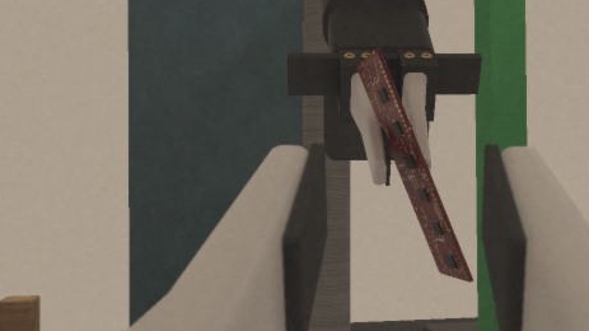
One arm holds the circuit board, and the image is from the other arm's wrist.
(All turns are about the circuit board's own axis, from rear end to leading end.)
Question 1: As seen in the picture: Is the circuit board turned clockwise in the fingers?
No
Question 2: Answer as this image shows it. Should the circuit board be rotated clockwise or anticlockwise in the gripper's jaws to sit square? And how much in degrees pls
21.5 deg clockwise
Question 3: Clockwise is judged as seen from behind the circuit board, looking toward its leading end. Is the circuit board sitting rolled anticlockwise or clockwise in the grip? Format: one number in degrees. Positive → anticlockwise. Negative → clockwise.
-21.5
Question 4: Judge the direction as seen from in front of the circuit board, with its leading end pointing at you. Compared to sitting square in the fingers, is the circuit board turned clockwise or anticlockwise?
Anticlockwise
